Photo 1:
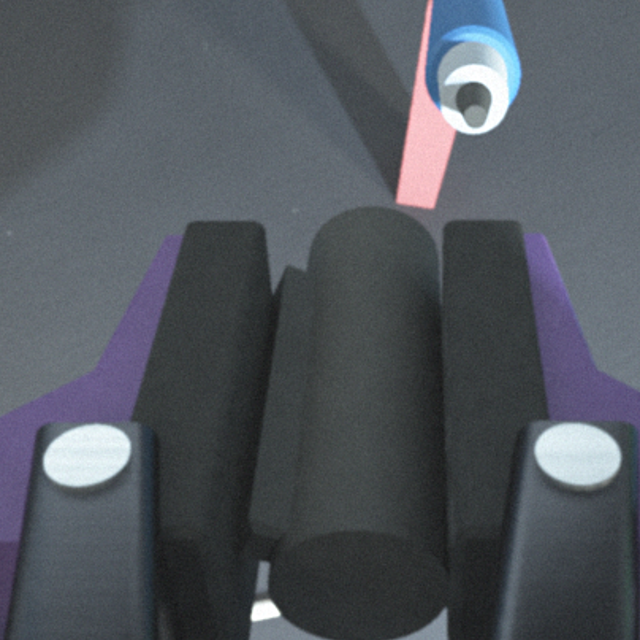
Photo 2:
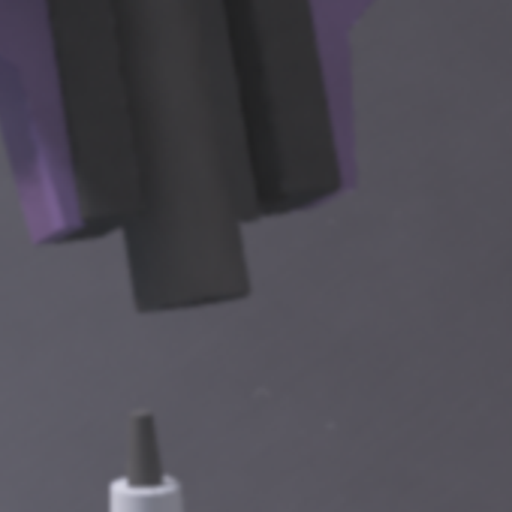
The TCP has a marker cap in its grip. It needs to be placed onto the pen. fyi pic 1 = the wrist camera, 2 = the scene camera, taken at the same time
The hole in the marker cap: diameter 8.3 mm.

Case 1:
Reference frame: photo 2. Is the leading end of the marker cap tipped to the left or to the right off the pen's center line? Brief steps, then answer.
Leading end at (193, 304)
20 mm back along its center line: (159, 97)
If it were straight, that would be at (179, 93)
The difference has a component of 20.0 px to the left
At about 10.64 px/mm, that's 20.0 / 10.64 = 1.9 mm
Its rear end leans asin(1.9 / 20) = 5° that way, so its leading end points to the right
Final answer: right
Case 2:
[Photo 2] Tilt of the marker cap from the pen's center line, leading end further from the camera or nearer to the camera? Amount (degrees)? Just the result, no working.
13° nearer
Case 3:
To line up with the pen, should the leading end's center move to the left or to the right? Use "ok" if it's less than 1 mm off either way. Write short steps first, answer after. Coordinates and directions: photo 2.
Leading end at (193, 304), pen at (140, 412)
Gap along the axis ≈ 7.5 mm
Pushed straight on, it lands at (198, 382)
Its miss has a component of 60.2 px to the right
Scale that way ≈ 10.94 px/mm
Offset = 60.2 / 10.94 = 5.5 mm
Final answer: left
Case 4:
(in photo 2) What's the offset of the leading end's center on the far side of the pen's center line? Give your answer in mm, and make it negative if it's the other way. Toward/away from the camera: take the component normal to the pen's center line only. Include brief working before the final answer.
Photo 2: leading end at (193, 304), pen at (140, 412)
Photo 1: leading end at (374, 259), pen at (475, 117)
Let g be the gap along the axis, d the offset away from photo 2's camera, and s the offset to the right in photo 2
s ≈ 5.5 mm
In photo 2 it looks 9.9 mm out along the axis: 0.98 g + 0.21 d = 9.9
In photo 1 it looks 10.9 mm out along the axis: 0.24 g + 0.91 d - 0.35 s = 10.9
Solving: g = 7.5 mm, d = 12.1 mm
Final answer: 12.1
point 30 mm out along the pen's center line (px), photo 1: (485, 239)
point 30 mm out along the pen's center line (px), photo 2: (117, 80)
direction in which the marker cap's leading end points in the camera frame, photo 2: [0.14, 0.98, -0.17]
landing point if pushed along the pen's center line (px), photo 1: (379, 229)
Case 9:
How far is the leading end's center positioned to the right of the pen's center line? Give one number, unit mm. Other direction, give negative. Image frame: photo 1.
-7.8
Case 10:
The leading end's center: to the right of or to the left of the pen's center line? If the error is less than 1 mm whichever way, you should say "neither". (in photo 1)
left
